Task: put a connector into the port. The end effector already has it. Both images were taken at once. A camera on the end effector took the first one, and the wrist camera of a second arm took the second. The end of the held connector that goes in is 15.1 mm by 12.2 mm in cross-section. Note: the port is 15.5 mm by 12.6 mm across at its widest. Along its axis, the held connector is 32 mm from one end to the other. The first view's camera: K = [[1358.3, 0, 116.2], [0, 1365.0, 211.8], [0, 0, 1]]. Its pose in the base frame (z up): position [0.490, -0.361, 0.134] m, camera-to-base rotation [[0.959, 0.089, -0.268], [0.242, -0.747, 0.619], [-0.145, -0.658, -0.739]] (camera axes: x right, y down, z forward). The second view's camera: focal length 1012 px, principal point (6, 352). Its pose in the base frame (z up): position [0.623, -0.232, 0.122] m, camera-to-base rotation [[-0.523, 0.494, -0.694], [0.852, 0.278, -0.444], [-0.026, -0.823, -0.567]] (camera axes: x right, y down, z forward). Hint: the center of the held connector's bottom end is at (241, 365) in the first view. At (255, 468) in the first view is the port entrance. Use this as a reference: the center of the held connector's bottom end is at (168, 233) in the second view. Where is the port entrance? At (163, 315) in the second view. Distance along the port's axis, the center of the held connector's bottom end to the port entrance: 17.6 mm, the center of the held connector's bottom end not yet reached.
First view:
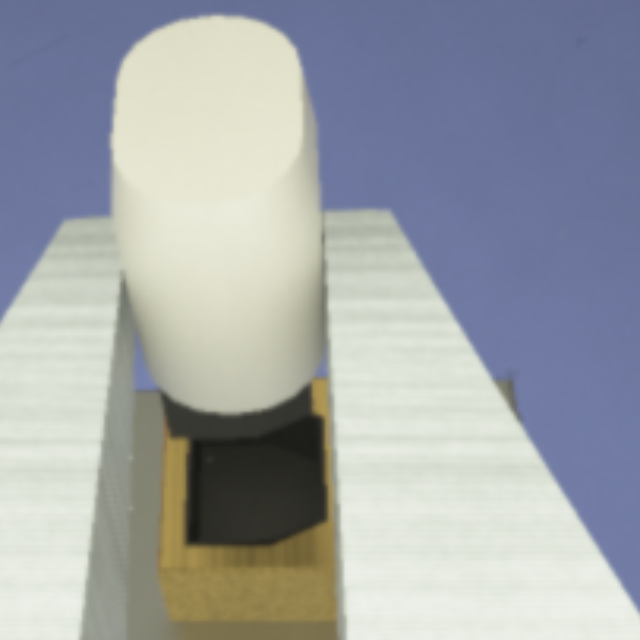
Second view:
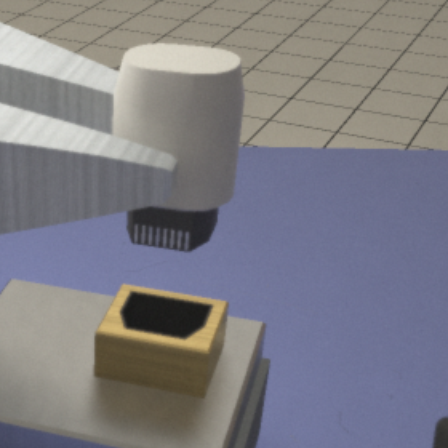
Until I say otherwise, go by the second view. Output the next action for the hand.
It's lined up and straight, so push it straight in.
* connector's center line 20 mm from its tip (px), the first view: (222, 216)
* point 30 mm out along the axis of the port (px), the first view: (230, 277)
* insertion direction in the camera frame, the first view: [0.15, 0.66, 0.74]
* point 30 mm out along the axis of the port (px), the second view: (174, 170)
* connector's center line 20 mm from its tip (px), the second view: (176, 128)
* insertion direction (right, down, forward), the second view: [0.03, 0.82, 0.57]
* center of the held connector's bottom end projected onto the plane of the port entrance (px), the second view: (162, 315)
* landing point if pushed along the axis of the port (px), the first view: (255, 469)
